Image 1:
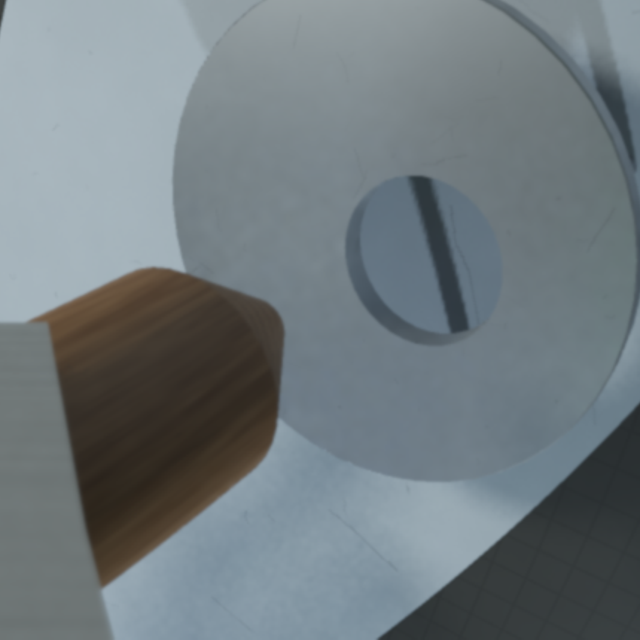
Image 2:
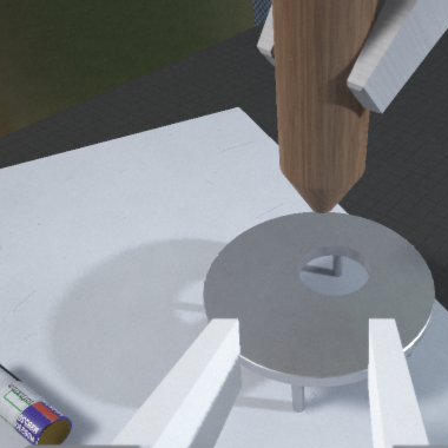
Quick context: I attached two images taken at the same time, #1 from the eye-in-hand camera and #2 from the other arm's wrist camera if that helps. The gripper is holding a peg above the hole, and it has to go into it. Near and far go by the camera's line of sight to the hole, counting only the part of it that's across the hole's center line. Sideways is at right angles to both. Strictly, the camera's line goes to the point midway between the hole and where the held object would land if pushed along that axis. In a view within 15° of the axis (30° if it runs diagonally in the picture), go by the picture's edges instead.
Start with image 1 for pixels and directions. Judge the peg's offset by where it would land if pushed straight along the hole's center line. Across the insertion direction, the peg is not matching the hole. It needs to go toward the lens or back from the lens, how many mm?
Toward the lens, 4.5 mm.

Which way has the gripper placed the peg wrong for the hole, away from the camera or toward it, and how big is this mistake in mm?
Away from the camera, 4.5 mm.

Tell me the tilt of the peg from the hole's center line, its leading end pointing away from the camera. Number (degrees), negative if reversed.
+1

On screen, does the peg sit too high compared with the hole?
Yes
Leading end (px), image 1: (260, 325)
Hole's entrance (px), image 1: (420, 263)
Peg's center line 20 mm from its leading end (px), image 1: (168, 385)
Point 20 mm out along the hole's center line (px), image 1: (366, 304)
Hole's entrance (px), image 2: (334, 269)
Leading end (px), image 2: (321, 206)
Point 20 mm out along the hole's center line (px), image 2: (335, 233)
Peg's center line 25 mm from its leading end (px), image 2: (322, 146)
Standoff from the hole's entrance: 37.8 mm
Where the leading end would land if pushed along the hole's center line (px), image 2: (322, 278)
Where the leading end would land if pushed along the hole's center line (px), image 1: (382, 245)
